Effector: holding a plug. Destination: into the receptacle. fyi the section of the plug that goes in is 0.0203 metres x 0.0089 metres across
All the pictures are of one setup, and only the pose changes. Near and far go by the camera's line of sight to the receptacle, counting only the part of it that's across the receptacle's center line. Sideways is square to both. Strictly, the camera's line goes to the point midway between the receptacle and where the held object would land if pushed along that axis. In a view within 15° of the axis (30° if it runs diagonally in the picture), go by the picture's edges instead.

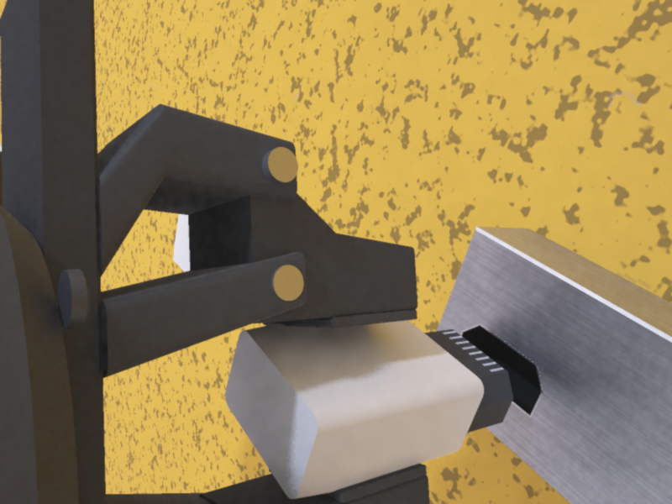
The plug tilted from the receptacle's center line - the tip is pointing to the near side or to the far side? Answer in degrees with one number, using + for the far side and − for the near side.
0.0

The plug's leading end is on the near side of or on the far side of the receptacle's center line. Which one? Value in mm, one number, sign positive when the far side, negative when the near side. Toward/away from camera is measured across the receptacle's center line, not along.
0.0

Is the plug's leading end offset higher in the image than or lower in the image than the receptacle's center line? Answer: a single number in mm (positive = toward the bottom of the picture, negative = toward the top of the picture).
-0.1

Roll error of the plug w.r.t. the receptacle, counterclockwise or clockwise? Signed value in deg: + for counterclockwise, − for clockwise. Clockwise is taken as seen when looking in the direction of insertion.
0.0
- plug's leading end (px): (471,368)
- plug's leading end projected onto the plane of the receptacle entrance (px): (497,363)

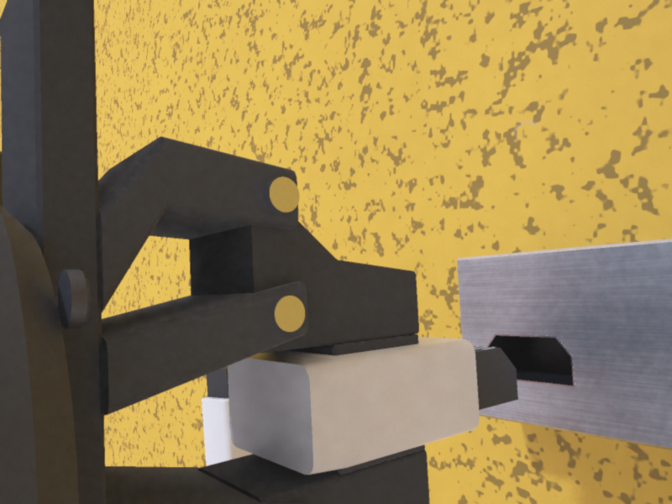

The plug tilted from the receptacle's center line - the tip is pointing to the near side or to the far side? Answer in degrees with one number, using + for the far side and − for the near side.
0.0

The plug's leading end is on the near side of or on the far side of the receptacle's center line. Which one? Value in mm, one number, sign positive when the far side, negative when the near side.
0.0

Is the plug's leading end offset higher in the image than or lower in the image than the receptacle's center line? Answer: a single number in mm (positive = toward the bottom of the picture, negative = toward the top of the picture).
0.0

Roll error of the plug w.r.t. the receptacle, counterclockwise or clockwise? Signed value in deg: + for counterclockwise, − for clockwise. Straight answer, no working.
0.0
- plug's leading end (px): (471,369)
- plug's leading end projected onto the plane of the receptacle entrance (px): (525,358)

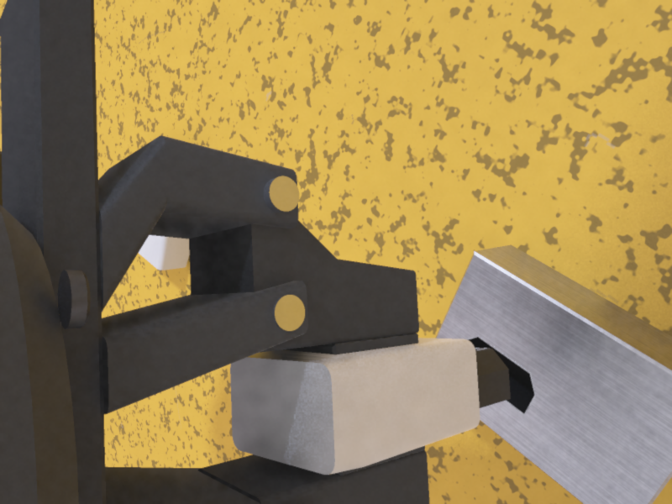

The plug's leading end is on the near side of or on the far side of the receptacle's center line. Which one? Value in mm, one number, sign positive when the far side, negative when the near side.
-8.9

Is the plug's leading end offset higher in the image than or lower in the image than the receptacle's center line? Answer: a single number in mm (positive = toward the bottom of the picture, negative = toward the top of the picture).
-2.9

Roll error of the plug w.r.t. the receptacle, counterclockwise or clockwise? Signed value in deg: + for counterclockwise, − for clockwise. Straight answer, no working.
+34.1
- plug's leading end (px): (461,370)
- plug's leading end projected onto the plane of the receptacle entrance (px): (519,344)

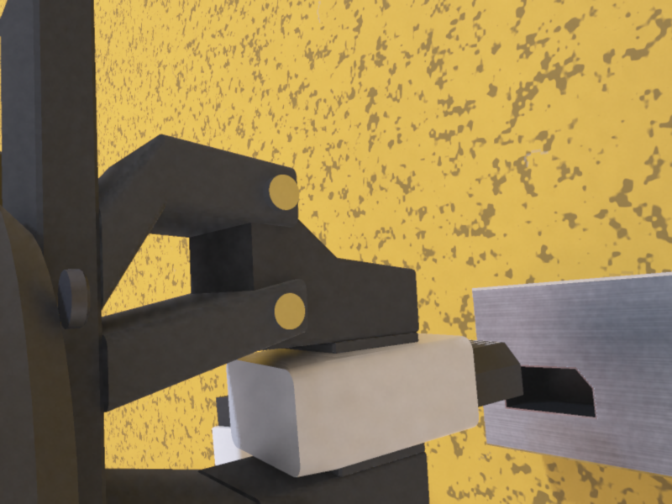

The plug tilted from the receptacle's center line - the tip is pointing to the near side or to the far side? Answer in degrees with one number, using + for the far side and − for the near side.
-5.1

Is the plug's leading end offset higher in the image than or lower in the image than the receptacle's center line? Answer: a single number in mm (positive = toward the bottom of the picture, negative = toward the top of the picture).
-7.6

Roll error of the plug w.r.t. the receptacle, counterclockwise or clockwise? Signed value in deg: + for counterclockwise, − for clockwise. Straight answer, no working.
-2.1
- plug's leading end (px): (477,363)
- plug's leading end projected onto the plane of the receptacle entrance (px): (541,351)
